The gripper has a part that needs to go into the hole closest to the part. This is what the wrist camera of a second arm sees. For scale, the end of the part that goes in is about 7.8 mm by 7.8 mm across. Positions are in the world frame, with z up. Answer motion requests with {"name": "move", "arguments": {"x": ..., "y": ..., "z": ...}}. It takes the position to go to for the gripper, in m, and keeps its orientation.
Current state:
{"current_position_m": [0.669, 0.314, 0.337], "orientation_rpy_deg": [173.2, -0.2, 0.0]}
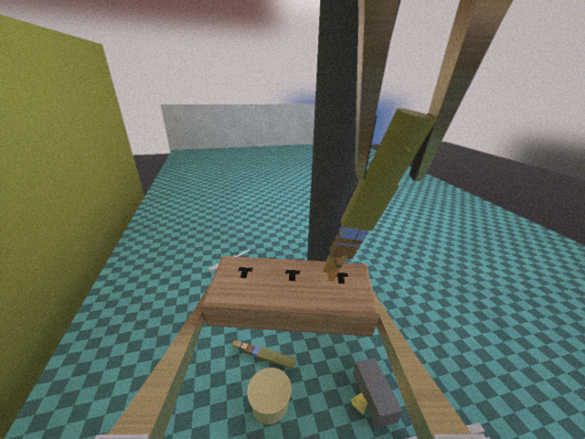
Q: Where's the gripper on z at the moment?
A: 0.337 m
